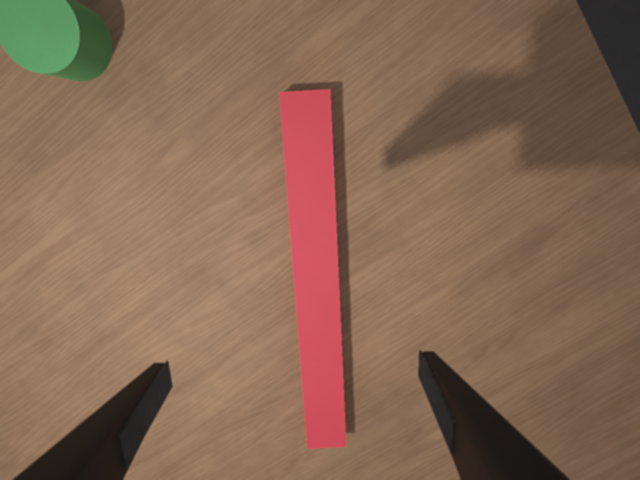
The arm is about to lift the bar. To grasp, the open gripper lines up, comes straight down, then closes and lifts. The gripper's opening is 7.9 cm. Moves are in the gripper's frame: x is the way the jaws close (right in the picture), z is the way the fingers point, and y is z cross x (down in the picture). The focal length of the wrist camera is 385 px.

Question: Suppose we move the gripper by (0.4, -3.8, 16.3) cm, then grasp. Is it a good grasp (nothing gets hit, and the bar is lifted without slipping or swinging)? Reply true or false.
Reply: true
